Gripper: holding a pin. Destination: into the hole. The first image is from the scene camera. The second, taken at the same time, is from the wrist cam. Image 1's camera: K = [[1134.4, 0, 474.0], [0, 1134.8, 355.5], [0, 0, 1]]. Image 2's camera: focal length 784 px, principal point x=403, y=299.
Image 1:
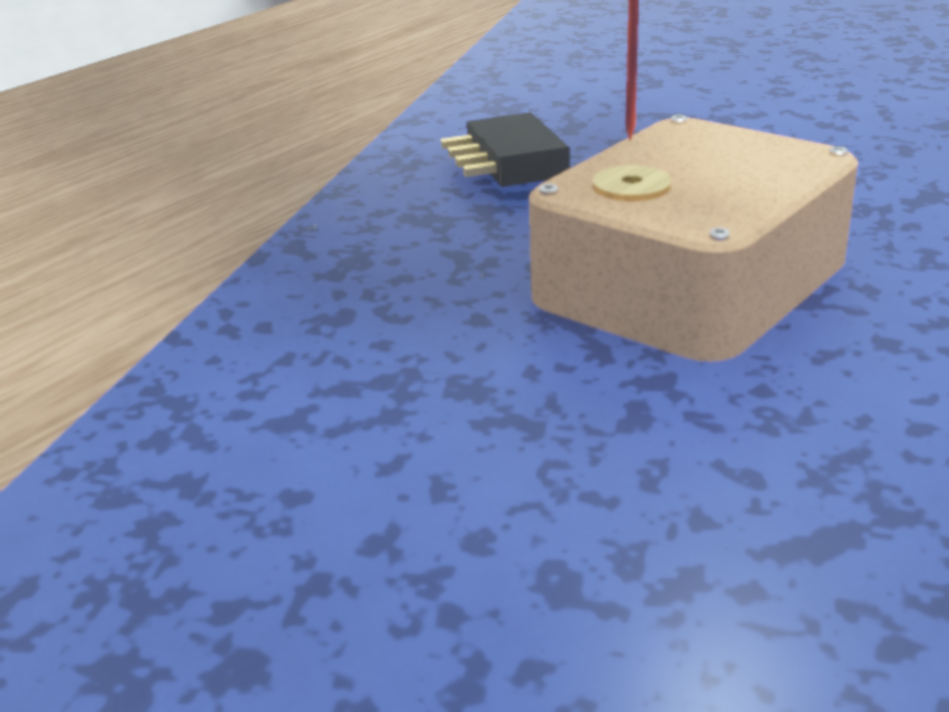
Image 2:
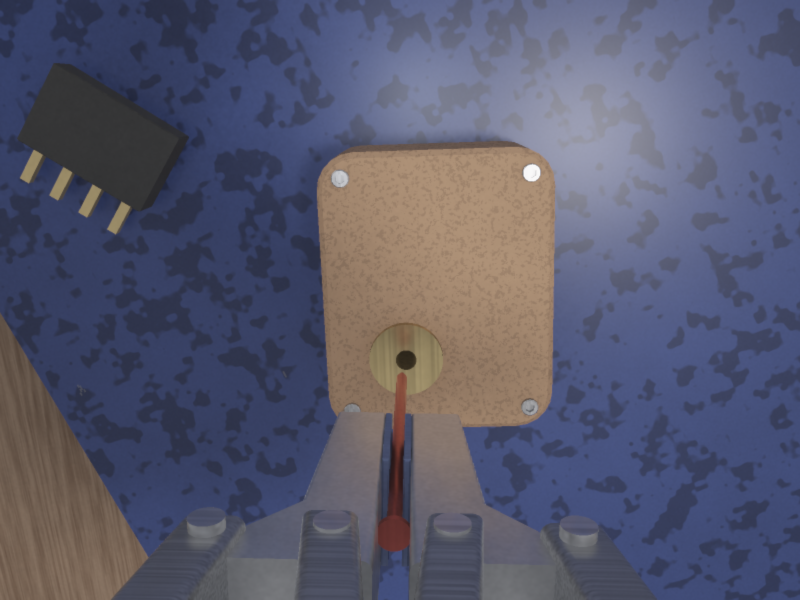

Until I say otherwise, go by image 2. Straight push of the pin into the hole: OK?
Yes. It's lined up and straight, so push it straight in.

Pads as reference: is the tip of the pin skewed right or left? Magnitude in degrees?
0°
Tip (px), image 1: x=629, y=140
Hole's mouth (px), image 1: x=631, y=179
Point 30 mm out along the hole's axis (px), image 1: x=635, y=41
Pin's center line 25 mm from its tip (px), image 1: x=633, y=22
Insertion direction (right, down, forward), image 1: [0.04, 0.86, 0.51]
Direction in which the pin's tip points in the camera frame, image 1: [0.04, 0.86, 0.50]
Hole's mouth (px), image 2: x=406, y=360
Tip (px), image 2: x=402, y=372
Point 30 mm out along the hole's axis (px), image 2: x=404, y=410
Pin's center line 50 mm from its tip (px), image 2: x=396, y=479
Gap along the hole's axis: 8.6 mm
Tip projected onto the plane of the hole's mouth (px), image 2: x=402, y=359
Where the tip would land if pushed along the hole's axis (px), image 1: x=629, y=178
